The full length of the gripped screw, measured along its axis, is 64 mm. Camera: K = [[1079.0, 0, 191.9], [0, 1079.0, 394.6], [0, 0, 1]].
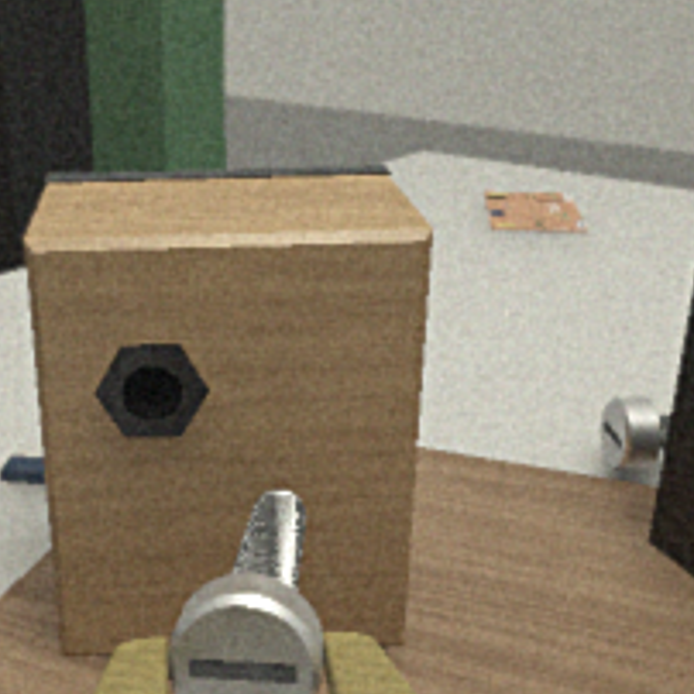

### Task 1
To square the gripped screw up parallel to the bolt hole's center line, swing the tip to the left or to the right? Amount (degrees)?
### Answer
8.6 deg left
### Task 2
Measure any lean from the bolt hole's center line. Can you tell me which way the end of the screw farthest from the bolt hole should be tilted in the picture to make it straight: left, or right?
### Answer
Right
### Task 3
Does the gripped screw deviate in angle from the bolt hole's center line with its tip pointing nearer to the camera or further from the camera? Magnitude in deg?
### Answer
14.2 deg further
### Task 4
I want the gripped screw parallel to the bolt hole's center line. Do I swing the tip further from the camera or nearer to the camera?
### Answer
nearer
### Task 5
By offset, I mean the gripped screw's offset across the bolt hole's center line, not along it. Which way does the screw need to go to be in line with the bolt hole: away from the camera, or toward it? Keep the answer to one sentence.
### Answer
It needs to go toward the camera.
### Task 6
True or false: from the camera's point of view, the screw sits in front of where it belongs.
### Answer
False
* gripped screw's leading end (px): (279, 515)
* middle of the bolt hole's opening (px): (152, 393)
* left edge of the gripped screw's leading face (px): (252, 516)
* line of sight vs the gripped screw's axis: 17.6 deg
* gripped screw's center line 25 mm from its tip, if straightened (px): (294, 596)
